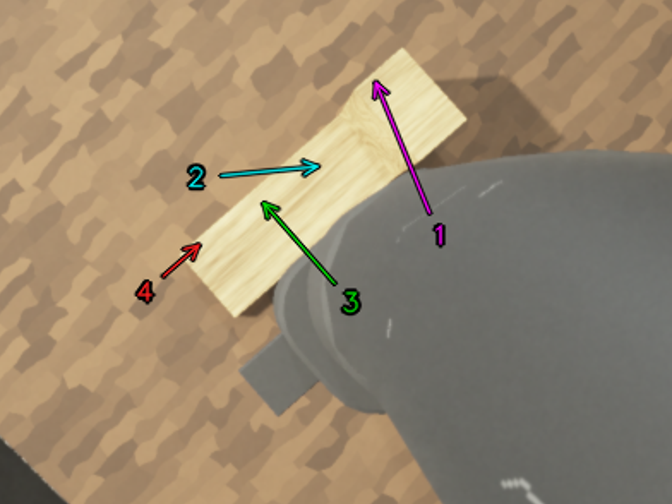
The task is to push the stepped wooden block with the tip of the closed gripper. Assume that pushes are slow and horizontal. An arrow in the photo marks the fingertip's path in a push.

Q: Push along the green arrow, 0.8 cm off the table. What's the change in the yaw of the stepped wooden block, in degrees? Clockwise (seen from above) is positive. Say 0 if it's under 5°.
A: 34
